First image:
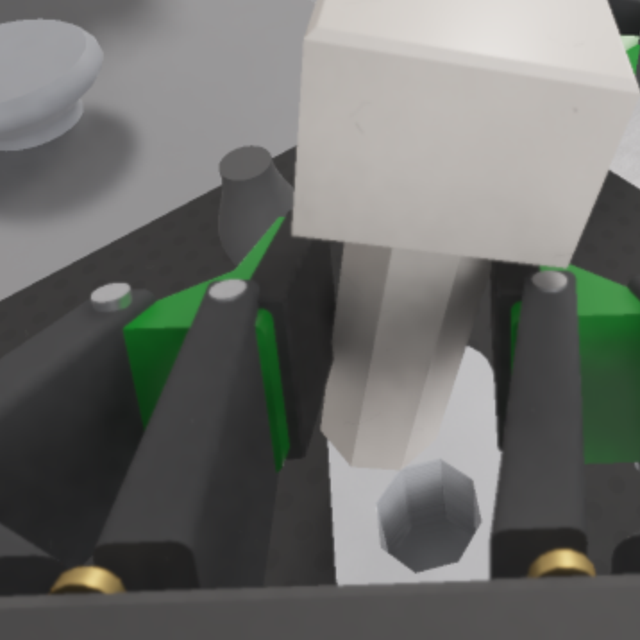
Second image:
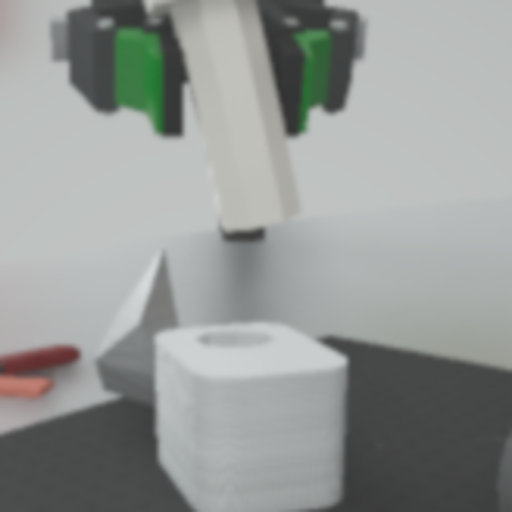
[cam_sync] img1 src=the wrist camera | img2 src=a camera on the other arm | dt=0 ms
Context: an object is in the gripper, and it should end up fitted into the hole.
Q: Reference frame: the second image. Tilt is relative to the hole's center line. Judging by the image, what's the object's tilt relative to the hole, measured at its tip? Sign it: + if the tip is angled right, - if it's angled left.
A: 12.1°
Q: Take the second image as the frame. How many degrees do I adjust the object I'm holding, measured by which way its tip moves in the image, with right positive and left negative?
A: -12.1°
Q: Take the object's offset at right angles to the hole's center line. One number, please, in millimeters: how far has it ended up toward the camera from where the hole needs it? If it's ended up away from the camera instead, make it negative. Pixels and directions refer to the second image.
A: +3.8 mm
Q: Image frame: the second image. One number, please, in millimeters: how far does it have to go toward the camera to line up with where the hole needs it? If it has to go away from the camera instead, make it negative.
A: -3.8 mm
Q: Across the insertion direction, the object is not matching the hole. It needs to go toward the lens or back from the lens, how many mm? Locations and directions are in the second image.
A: Back from the lens, 3.8 mm.
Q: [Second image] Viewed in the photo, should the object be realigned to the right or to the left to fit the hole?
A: Left
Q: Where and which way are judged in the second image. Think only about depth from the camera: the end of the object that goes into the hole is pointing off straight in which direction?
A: Away from the camera
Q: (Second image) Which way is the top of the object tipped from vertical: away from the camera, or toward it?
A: toward
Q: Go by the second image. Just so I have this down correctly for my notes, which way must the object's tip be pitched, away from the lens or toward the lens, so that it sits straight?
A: Toward
